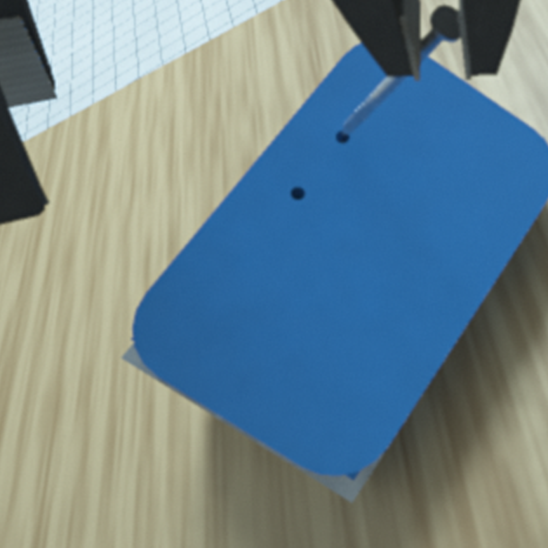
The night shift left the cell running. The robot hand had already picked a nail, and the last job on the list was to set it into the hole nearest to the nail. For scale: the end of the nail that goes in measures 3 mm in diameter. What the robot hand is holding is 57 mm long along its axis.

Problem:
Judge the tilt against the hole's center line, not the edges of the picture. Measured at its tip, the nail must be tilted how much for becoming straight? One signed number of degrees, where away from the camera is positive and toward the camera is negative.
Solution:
-2°
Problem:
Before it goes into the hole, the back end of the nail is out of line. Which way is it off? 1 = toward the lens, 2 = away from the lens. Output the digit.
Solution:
1
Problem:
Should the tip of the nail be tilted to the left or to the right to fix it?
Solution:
The tip should be tilted to the right.
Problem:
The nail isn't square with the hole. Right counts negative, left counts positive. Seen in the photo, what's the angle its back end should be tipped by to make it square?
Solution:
17°
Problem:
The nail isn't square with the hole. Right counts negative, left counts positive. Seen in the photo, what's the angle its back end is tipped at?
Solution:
-17°
